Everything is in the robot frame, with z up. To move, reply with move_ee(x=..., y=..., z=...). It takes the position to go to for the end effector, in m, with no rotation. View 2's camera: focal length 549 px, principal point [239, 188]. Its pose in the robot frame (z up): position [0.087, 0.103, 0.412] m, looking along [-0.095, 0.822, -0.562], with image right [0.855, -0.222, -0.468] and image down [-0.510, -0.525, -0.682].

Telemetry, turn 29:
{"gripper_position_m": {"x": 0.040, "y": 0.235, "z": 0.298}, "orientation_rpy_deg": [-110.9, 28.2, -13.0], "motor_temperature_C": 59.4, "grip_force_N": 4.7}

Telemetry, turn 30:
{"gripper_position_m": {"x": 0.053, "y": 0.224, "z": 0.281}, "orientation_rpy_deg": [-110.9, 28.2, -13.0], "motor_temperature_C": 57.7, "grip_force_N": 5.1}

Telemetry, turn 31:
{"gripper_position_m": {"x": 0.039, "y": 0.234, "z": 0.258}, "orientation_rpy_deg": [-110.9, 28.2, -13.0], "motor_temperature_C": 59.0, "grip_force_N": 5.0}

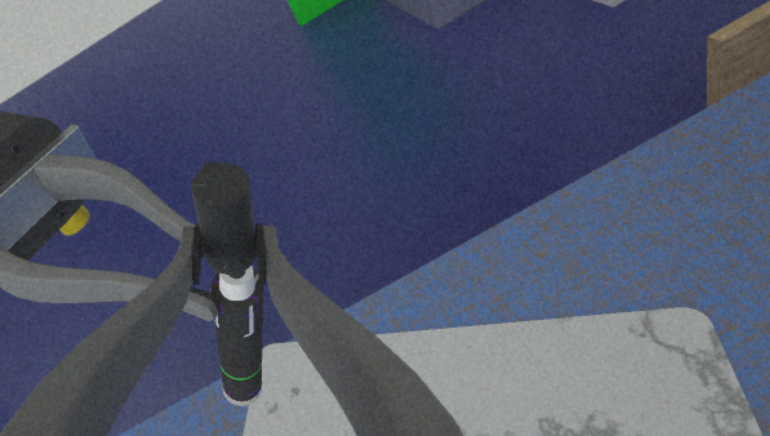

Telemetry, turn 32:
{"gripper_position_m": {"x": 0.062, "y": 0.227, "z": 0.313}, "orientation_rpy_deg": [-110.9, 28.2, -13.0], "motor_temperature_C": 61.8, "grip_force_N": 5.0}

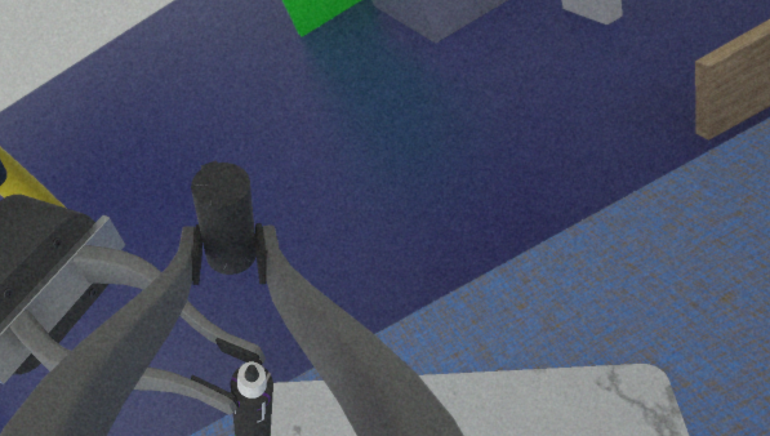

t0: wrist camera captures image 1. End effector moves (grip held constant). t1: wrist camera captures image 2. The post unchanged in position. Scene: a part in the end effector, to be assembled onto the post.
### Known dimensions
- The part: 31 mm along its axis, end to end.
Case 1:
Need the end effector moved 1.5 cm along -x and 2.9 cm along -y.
move_ee(x=0.047, y=0.198, z=0.313)
